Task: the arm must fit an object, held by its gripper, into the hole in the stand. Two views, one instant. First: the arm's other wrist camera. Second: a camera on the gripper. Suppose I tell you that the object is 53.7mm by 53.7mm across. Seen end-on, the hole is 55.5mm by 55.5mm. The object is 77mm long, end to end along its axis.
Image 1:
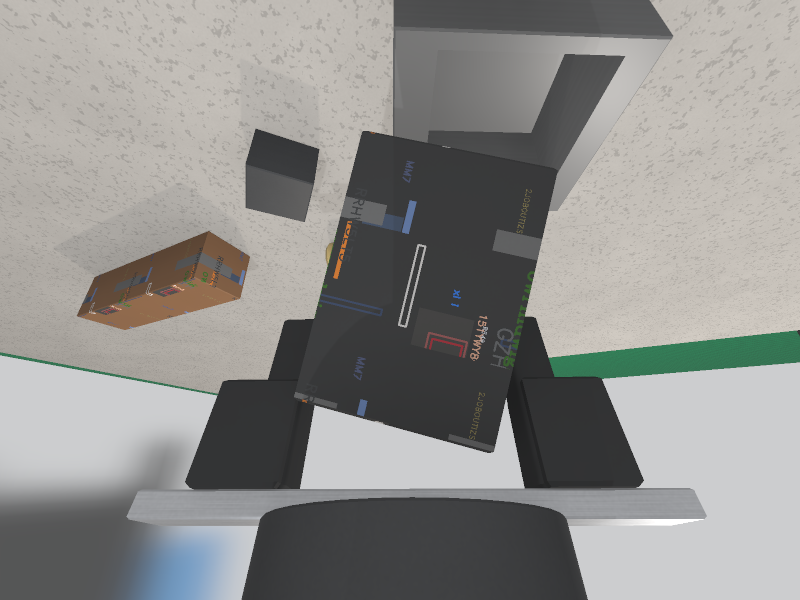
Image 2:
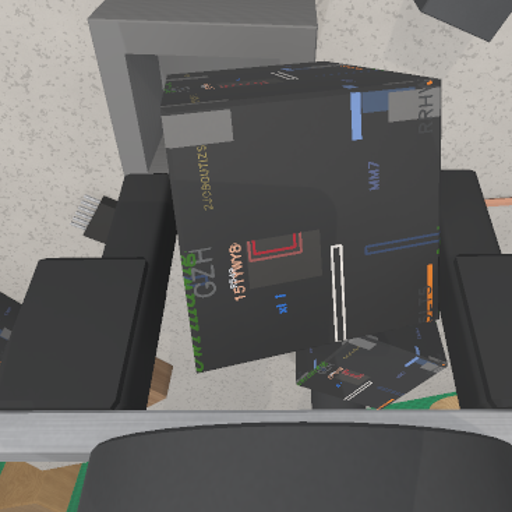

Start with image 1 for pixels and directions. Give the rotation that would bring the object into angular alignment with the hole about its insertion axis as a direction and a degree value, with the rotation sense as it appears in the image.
clockwise 3 deg
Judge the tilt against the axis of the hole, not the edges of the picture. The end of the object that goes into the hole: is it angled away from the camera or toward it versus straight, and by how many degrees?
Toward the camera, 18°
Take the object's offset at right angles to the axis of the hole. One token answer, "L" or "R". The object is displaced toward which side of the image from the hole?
L
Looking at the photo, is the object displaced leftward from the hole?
Yes
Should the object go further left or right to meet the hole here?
right
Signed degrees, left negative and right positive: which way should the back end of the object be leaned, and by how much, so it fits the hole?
+20°
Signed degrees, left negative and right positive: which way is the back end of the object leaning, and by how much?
-20°
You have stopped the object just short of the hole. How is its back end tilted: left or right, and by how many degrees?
Left, 20°
